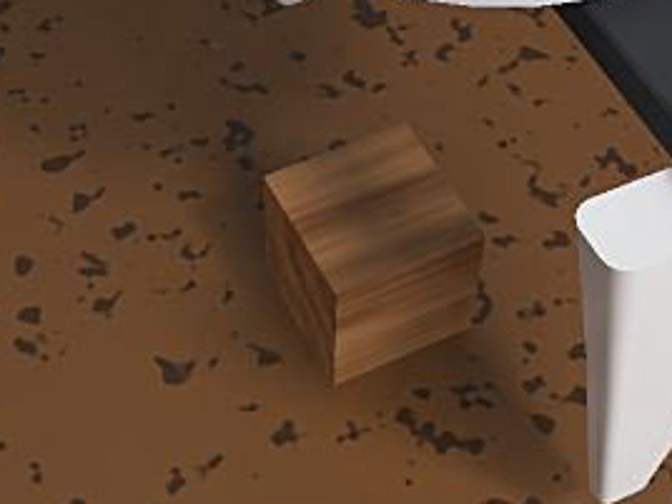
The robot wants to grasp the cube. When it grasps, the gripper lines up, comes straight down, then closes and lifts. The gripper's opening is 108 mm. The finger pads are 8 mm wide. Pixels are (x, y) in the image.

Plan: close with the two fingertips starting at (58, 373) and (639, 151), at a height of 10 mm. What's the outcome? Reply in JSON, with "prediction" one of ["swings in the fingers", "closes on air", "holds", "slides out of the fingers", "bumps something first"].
{"prediction": "holds"}
